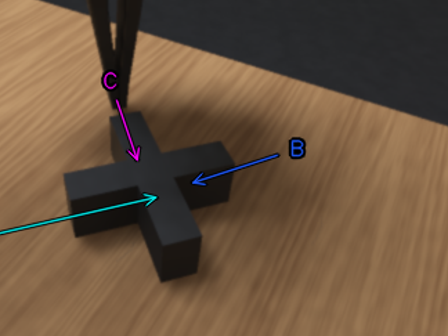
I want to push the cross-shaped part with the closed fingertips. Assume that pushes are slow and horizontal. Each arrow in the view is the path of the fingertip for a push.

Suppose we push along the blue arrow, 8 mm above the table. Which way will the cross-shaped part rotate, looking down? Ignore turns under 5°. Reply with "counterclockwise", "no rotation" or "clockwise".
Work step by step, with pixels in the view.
The push goes from (277, 155) to (193, 182).
In the view, it goes mostly left.
The center of mass is at (149, 188). Projected to the push's height, it's at (149, 196).
The push's line passes through the center of mass.
Pushing left, through the center of mass, slides it with almost no turn.
Answer: no rotation
